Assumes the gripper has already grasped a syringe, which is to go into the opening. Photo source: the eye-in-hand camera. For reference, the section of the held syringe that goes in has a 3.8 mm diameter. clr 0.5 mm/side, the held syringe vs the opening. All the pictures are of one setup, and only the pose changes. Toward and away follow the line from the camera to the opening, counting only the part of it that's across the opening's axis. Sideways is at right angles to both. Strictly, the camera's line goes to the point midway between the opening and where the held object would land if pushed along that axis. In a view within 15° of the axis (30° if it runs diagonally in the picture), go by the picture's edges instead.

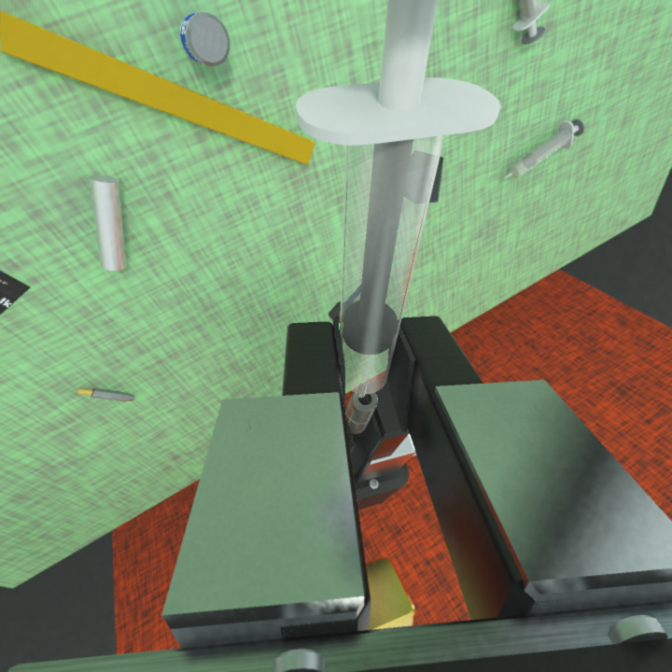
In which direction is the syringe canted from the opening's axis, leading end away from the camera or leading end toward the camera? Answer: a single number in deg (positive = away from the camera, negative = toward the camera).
-2
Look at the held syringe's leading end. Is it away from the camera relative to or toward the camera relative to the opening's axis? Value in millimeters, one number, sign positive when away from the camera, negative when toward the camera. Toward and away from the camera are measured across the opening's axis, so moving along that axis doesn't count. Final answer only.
-2
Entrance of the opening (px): x=365, y=398
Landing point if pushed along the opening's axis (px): x=357, y=400
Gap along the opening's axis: 6 mm

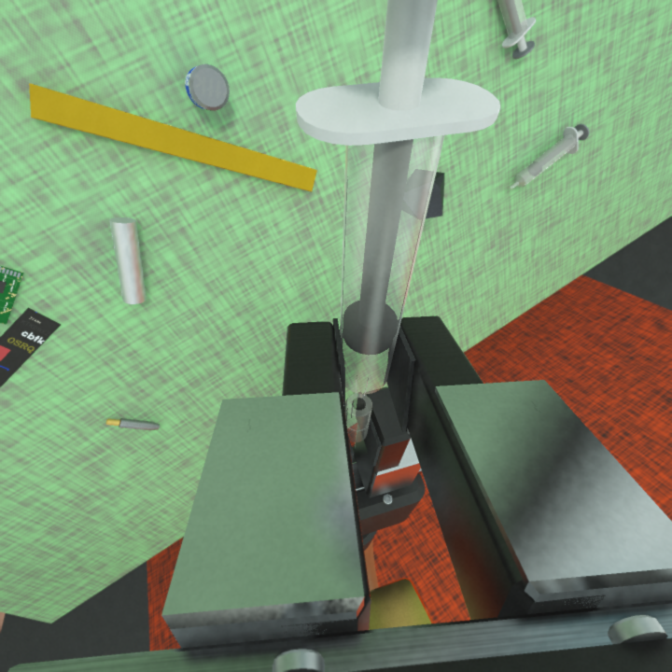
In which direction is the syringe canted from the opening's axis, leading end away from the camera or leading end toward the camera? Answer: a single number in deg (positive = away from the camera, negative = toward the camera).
0
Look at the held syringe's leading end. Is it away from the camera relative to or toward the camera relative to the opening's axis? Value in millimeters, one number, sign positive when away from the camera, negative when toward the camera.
0
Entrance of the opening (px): x=359, y=403
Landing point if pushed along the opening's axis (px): x=359, y=403
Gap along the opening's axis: 7 mm
